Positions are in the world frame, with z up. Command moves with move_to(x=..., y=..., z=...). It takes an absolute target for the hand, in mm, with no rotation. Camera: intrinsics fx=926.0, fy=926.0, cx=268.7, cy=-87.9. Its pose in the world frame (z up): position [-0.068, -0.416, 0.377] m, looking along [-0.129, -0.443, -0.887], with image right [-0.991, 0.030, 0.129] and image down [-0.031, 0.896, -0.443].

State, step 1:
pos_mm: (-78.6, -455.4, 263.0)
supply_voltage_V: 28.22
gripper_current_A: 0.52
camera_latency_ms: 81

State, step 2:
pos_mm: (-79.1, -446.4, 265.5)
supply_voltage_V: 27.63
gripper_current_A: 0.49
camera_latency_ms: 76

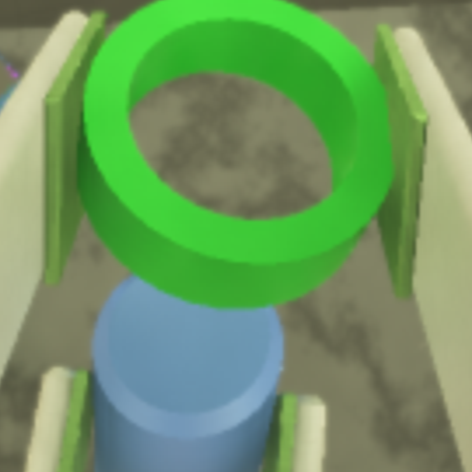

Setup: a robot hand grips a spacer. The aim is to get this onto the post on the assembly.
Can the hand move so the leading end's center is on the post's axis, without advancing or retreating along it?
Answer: move_to(x=-76.4, y=-442.7, z=267.5)

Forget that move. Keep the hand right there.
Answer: move_to(x=-79.1, y=-446.4, z=265.5)

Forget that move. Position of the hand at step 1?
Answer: (-78.6, -455.4, 263.0)
